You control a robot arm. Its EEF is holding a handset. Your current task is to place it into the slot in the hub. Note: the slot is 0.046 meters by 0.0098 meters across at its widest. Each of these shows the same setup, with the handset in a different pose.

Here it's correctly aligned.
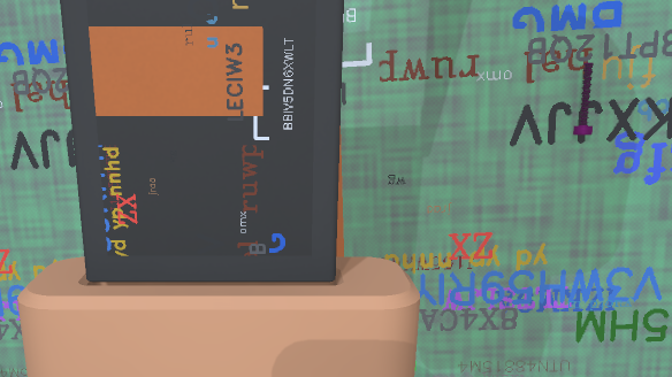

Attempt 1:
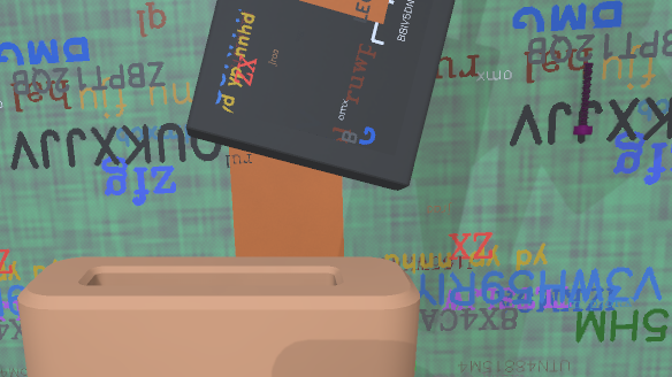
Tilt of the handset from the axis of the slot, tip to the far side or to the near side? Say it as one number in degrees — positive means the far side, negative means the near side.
-18
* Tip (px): (296, 160)
